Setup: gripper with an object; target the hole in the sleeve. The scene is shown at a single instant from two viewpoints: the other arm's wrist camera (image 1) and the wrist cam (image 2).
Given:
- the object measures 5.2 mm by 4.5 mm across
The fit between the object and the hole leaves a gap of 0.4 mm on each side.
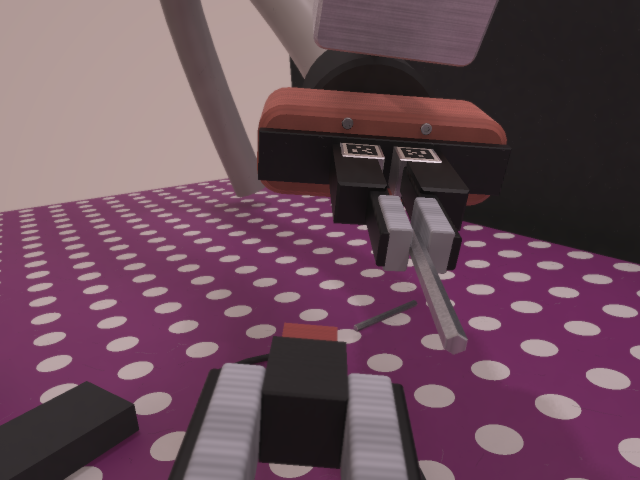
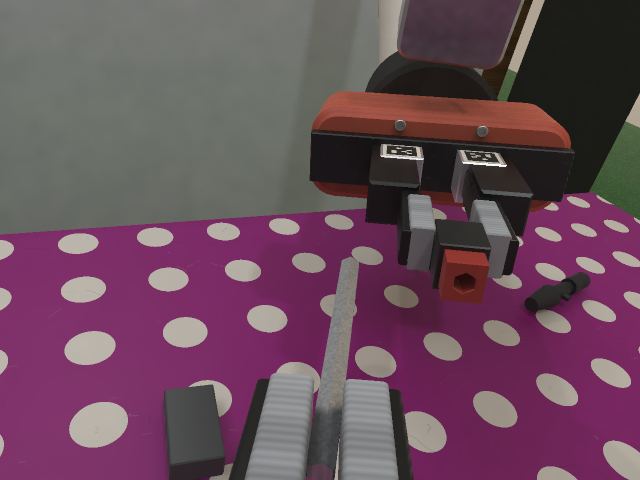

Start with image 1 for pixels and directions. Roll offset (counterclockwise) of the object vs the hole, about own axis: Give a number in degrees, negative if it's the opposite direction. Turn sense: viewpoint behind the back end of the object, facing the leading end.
0
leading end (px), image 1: [456, 344]
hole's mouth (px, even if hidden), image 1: [308, 349]
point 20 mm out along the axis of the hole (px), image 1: [312, 303]
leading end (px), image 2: [350, 264]
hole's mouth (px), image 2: [464, 283]
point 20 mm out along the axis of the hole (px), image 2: [475, 329]
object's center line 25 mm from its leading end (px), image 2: [342, 321]
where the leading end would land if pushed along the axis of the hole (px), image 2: [350, 262]
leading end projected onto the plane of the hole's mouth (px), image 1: [457, 348]

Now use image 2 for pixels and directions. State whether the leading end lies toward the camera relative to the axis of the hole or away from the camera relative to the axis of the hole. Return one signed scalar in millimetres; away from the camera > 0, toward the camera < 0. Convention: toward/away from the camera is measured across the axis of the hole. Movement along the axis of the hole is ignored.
-7.9

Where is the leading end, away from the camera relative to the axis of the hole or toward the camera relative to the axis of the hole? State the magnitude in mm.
7.9 mm toward
